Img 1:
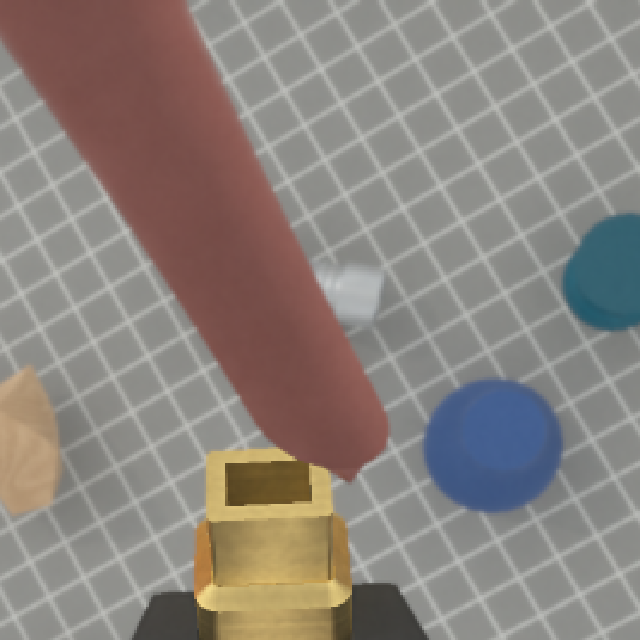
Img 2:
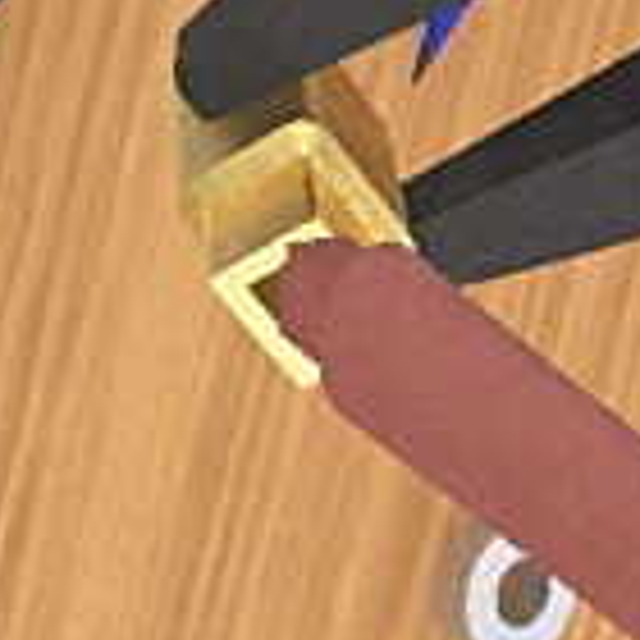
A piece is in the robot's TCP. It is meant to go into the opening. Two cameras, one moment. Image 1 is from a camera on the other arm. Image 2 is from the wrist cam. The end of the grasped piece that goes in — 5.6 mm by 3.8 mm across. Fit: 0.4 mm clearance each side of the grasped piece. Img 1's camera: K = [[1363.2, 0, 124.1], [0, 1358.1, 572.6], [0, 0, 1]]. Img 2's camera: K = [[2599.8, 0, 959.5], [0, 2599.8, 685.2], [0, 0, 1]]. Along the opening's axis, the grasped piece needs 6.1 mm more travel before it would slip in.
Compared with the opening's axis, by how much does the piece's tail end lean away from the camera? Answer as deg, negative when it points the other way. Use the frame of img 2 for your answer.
1

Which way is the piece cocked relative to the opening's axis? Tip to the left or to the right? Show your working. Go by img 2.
Tip at [309, 282]
20 mm back along its center line: [525, 451]
If it were straight, that would be at [344, 499]
The difference has a component of 187.9 px to the right
At about 20.09 px/mm, that's 187.9 / 20.09 = 9.4 mm
Its tail end leans asin(9.4 / 20) = 28° that way, so its tip points to the left
So: Left

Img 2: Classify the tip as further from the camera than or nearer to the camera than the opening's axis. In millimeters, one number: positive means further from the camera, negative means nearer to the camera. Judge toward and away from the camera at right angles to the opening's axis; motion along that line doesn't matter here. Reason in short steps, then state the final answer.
Img 2: tip at [309, 282], opening at [309, 305]
Img 1: tip at [334, 444], opening at [267, 482]
Let g be the gap along the axis, d the offset away from img 2's camera, and s the offset to the right in img 2
s ≈ 0.2 mm
In img 2 it looks -1.2 mm out along the axis: 0.54 g + 0.84 d = -1.2
In img 1 it looks 4.8 mm across the axis (right is positive): -0.89 d - 0.46 s = 4.8
Solving: g = 6.3 mm, d = -5.5 mm
So: -5.5

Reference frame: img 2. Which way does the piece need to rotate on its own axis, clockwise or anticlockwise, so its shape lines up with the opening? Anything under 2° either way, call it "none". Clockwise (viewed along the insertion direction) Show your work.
Across its tip, its midline runs from [304, 327] to [315, 236]
Matched to the opening, that would run from [334, 311] to [284, 252]
So it's rolled about 43° clockwise
So: Anticlockwise

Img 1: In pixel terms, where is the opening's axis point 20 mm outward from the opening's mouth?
[257, 261]

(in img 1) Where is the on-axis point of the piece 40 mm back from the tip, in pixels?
[149, 121]

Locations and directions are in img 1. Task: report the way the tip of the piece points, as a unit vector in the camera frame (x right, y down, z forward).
[0.34, 0.26, 0.90]

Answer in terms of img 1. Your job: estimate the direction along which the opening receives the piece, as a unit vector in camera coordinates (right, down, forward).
[0.11, 0.66, 0.74]

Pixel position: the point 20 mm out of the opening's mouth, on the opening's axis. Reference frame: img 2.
[342, 511]

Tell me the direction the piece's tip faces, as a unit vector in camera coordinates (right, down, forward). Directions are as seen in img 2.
[-0.68, -0.51, 0.52]

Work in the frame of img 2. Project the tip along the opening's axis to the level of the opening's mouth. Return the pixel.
[300, 224]

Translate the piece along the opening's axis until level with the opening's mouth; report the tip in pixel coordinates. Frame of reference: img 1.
[334, 505]
